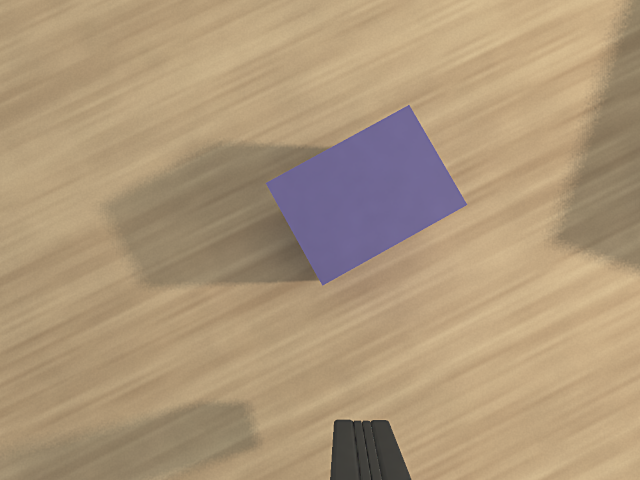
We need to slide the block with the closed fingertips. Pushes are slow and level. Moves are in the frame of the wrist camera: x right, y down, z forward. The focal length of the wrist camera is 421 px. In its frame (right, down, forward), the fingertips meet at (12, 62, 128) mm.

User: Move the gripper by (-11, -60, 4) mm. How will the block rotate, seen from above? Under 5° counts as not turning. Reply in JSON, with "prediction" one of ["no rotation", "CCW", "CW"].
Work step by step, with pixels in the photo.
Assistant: The push goes from (360, 445) to (324, 246).
In the photo, it goes mostly up.
The center of mass is at (358, 205). Projected to the push's height, it's at (361, 201).
The push's line passes left of the center of mass.
Pushing up, left of the center of mass, turns it clockwise.
Answer: {"prediction": "CW"}
